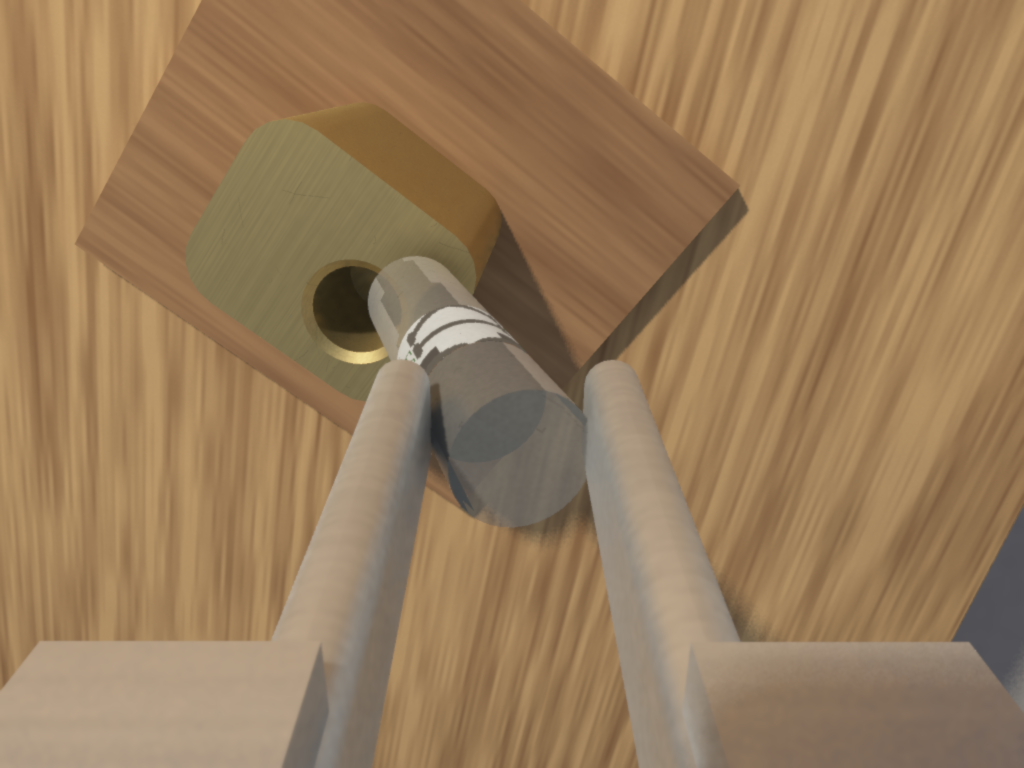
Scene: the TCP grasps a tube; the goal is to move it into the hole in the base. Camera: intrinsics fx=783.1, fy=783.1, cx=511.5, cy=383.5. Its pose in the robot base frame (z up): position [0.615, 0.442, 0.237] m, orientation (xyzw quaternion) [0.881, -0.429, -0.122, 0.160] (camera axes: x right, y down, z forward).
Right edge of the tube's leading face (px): (454, 297)
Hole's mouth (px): (354, 312)
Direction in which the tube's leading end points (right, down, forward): [-0.29, -0.36, 0.88]

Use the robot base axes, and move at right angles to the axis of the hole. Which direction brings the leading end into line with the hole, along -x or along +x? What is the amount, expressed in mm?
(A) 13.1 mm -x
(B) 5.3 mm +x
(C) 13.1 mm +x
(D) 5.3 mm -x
A
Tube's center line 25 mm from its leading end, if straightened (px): (387, 339)
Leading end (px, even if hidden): (413, 300)
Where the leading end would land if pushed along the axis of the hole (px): (419, 292)

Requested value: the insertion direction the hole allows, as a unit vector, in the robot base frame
[0.00, 0.00, -1.00]
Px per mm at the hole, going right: 4.4

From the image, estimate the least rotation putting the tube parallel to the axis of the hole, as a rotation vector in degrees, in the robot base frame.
[-17, -13, 0]

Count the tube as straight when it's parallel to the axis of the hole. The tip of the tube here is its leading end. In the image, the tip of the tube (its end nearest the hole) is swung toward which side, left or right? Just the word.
left

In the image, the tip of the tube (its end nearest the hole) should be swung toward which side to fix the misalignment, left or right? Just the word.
right

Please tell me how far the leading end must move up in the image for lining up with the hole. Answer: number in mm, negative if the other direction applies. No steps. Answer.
-5.1

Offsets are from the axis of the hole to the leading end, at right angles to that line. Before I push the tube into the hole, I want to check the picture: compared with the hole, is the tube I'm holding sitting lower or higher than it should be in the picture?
higher
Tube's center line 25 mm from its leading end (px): (438, 336)
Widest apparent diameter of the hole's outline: 93 px
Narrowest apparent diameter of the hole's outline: 83 px
